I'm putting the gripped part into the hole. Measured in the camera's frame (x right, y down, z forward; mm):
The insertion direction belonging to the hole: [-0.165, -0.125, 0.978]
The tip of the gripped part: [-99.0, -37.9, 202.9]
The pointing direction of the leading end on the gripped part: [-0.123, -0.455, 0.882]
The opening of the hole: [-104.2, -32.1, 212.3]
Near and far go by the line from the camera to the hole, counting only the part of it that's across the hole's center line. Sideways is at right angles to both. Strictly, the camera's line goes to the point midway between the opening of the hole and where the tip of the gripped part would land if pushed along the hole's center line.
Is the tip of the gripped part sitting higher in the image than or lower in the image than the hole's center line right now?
higher
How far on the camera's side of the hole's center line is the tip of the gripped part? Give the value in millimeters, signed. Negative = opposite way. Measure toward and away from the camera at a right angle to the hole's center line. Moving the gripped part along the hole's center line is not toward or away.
3
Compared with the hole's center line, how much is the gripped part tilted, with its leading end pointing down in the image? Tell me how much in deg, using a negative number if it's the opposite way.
-20
